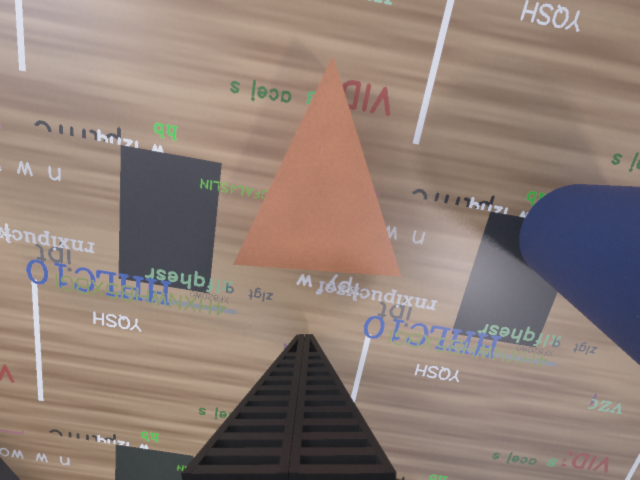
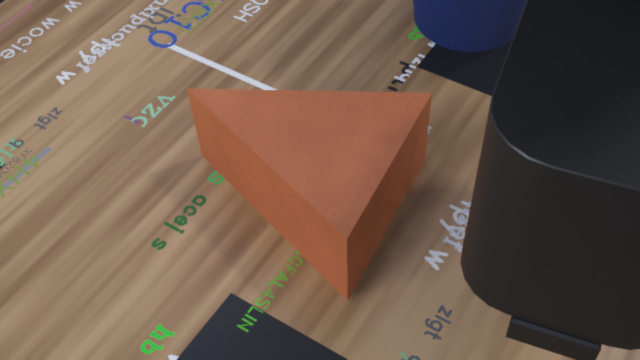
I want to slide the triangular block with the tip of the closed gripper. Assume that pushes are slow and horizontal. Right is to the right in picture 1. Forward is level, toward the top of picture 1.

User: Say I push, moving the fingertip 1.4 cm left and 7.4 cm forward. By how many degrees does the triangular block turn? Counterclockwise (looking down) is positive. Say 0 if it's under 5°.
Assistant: -31
